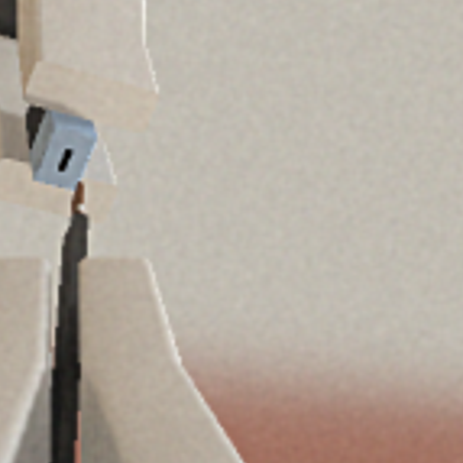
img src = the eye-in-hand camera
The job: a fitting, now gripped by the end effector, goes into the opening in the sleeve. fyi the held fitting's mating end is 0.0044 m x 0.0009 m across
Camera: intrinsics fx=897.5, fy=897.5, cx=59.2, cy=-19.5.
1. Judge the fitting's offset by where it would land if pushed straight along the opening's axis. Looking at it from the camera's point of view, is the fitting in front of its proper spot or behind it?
front
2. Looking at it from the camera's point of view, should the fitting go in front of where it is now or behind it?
behind
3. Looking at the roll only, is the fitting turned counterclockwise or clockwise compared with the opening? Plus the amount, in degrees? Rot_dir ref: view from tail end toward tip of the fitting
Can't tell exactly from this view: probably between 17.0 degrees clockwise and 20.0 degrees counterclockwise. A closer look or another angle would help.
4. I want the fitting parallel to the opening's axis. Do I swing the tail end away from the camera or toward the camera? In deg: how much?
toward, 14.5 degrees
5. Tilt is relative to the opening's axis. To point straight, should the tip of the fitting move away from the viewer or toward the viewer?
away
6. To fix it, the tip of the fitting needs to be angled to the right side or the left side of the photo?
It needs to be angled to the left side.
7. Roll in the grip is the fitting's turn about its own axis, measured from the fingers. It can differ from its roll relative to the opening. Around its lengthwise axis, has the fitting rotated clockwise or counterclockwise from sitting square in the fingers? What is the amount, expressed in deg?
Hard to tell from this view: somewhere between 26.0 degrees clockwise and 10.0 degrees counterclockwise. A closer look or another angle would help.
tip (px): (78, 186)
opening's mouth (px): (65, 160)
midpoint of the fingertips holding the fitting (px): (64, 329)
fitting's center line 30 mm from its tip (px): (65, 378)
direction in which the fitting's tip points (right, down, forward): [0.07, -0.62, 0.78]
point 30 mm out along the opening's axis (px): (86, 274)
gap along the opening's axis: 22.1 mm
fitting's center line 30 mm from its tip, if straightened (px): (107, 333)
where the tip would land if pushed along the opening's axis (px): (63, 111)
